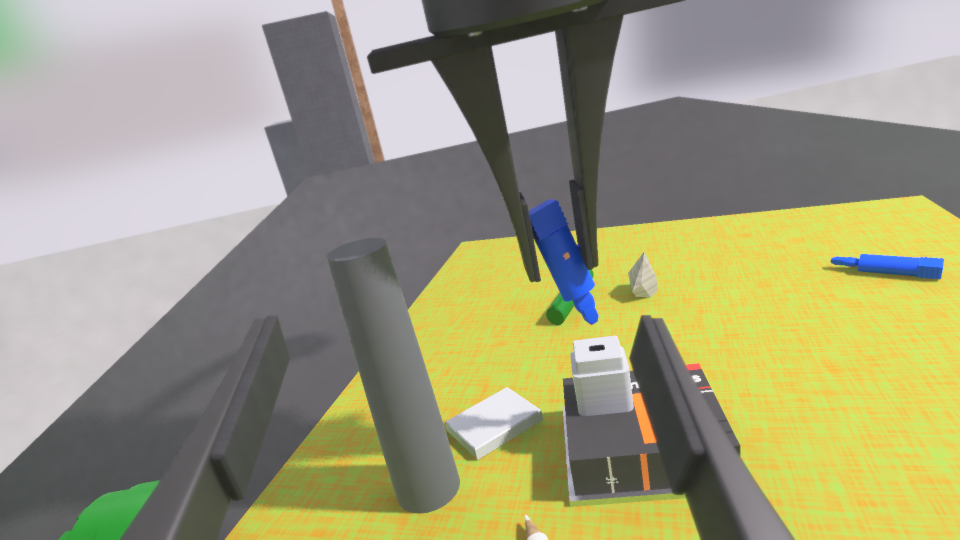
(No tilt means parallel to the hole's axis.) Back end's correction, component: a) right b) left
a
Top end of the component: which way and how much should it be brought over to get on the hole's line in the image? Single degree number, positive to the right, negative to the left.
15.5°
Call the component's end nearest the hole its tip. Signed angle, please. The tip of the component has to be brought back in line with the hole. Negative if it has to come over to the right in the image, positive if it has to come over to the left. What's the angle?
15.5°
